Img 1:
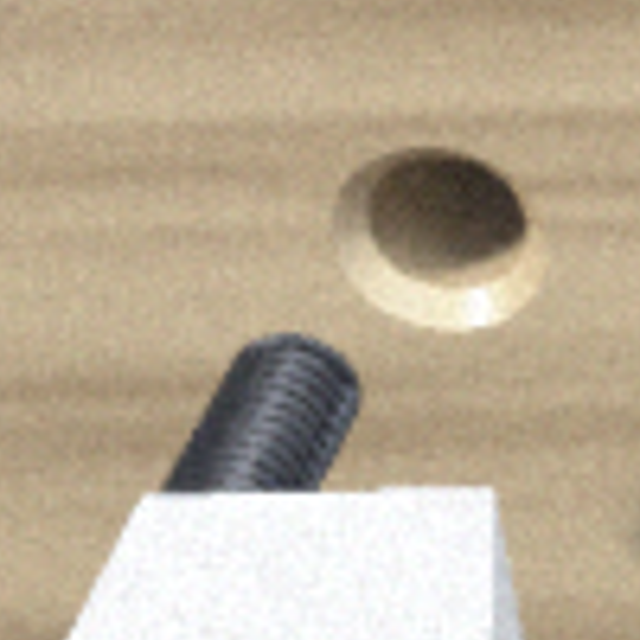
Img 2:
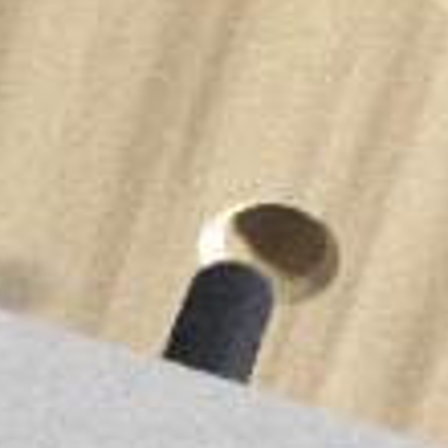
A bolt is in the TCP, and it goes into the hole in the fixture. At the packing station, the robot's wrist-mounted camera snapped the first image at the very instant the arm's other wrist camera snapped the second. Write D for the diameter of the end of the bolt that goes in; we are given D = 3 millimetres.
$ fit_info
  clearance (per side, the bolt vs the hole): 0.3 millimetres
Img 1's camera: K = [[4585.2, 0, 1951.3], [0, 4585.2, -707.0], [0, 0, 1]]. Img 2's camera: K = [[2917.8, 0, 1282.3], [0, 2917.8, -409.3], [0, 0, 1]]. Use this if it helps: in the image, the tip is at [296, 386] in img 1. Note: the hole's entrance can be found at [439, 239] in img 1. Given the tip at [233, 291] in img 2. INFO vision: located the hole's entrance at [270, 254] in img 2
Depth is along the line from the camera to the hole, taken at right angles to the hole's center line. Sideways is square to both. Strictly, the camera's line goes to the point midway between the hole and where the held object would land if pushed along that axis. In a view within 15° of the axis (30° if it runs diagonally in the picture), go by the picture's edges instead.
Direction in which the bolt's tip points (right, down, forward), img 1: [-0.01, -0.38, 0.92]
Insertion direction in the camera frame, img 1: [-0.01, -0.38, 0.92]
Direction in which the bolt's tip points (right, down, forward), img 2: [-0.07, -0.46, 0.88]
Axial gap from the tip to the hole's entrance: 4 mm
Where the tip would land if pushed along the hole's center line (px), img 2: [263, 208]
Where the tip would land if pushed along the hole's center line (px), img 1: [358, 269]
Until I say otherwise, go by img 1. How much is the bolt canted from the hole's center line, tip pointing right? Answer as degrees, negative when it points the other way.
0
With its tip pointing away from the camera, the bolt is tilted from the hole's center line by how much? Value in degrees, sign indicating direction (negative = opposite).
0
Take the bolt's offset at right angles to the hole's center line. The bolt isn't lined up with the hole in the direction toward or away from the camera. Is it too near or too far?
Too far
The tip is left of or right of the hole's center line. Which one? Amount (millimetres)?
Left, 1 mm
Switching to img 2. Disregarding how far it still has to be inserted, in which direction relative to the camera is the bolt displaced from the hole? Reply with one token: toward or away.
toward
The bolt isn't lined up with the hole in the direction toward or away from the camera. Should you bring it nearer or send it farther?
Farther
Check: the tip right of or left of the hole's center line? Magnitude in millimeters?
Left, 1 mm
